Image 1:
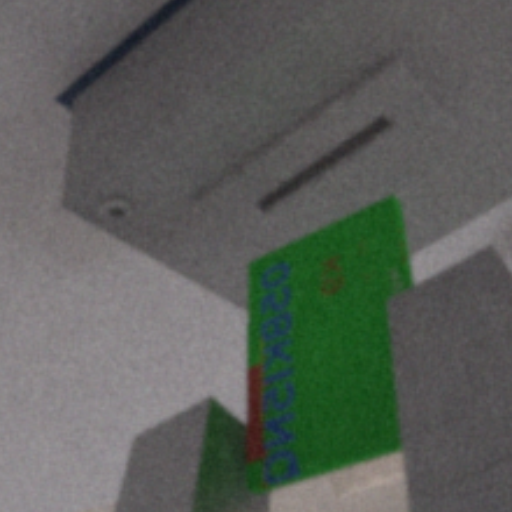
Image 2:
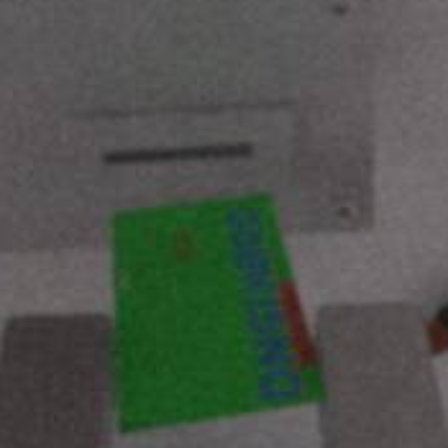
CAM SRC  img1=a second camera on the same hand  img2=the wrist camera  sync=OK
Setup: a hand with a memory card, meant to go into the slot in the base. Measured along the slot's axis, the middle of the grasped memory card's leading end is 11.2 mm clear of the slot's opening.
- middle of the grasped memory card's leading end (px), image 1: (320, 232)
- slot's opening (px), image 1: (320, 168)
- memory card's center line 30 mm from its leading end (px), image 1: (336, 449)
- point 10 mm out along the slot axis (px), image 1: (332, 218)
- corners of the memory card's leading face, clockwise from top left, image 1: (247, 261), (392, 193), (400, 201), (256, 268)
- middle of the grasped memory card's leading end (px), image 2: (191, 206)
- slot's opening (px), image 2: (178, 156)
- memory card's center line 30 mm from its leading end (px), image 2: (220, 395)
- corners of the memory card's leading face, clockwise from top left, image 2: (110, 211), (268, 191), (268, 202), (111, 222)
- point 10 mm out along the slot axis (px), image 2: (176, 201)
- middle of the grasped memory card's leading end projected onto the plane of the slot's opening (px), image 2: (191, 156)
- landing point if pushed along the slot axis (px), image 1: (308, 176)
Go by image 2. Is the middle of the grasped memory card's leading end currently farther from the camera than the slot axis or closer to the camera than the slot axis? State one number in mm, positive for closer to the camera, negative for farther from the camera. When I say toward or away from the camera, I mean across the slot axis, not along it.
0
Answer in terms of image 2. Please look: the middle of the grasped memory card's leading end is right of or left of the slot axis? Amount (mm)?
right, 2 mm
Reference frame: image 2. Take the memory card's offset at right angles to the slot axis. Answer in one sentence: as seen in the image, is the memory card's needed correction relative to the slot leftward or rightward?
Its needed correction is leftward.
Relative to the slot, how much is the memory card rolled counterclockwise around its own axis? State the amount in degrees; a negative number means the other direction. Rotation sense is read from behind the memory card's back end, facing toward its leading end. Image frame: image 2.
-2
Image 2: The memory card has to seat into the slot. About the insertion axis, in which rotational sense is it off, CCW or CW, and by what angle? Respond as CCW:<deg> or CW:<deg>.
CW:2
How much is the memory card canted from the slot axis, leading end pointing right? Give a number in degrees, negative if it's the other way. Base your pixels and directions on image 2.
-7
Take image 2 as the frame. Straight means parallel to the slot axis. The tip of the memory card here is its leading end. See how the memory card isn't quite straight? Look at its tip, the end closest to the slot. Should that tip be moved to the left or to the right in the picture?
Right
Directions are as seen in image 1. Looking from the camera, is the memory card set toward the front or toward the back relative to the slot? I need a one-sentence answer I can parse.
It is set toward the back.
